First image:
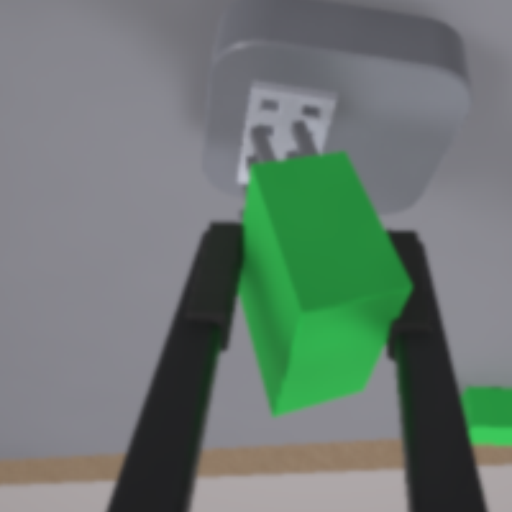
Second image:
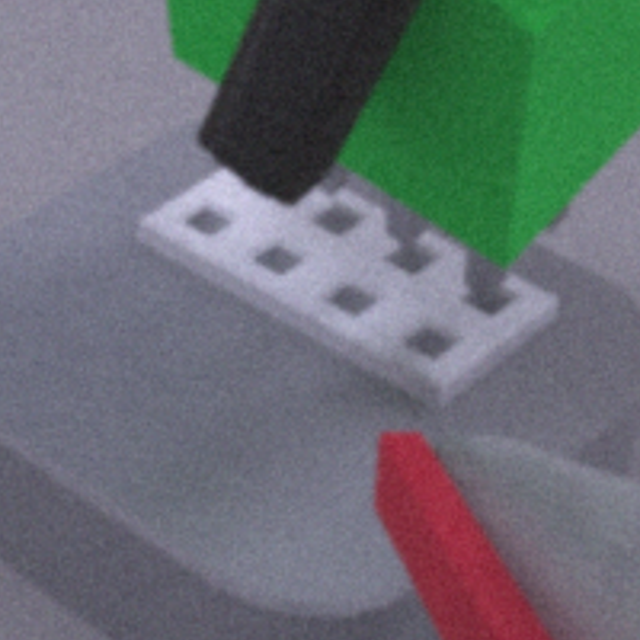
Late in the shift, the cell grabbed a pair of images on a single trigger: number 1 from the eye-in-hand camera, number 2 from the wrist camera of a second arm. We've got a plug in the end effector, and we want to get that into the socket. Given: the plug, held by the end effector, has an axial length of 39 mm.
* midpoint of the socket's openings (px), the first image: [282, 146]
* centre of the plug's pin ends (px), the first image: [269, 171]
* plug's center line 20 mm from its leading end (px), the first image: [300, 255]
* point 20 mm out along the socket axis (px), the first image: [274, 231]
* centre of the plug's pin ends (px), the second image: [398, 174]
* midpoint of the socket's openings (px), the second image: [344, 255]
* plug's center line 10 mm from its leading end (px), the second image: [401, 101]
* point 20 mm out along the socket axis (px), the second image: [373, 53]
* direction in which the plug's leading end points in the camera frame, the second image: [0.17, 0.45, 0.88]
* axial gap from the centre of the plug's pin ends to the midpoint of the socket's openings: 9 mm
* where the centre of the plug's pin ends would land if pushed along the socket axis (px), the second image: [385, 256]
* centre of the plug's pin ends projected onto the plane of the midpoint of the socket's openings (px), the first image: [273, 137]
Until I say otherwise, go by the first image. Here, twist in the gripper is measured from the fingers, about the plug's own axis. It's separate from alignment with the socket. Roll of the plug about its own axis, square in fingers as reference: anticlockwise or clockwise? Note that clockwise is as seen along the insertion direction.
clockwise
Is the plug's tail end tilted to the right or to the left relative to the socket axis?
right
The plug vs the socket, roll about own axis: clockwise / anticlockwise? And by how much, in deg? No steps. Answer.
clockwise, 1°
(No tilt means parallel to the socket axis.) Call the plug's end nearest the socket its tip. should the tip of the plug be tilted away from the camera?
no
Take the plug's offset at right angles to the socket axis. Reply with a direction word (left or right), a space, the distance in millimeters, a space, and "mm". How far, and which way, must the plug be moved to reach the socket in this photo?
right 2 mm
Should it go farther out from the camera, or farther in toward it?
Farther out from the camera, 3 mm.
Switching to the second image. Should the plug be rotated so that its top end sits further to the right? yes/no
yes
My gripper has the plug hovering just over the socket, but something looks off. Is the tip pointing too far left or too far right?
Too far right.
